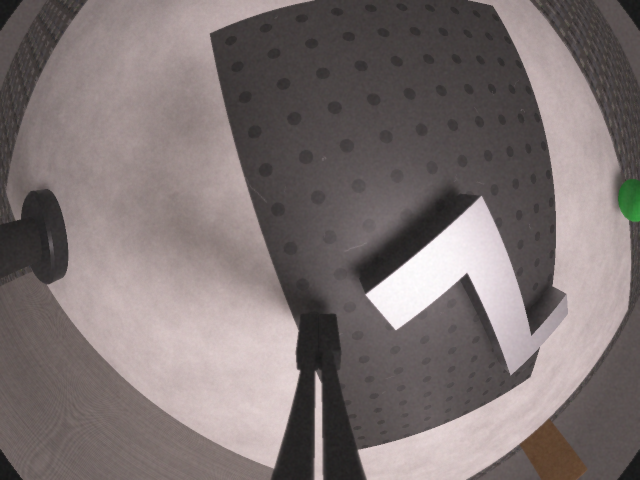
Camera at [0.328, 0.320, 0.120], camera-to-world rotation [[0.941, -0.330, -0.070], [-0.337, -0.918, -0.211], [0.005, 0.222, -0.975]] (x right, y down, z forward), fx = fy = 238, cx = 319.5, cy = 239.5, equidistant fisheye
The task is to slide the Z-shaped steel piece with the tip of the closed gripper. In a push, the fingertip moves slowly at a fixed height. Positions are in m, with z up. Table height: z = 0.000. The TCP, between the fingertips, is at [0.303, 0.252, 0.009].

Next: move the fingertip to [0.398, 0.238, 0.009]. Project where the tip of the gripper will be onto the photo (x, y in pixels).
[474, 285]

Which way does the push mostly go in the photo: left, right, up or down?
right

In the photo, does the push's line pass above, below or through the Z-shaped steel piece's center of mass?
Above it

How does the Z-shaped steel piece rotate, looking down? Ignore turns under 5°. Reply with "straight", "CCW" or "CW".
CW
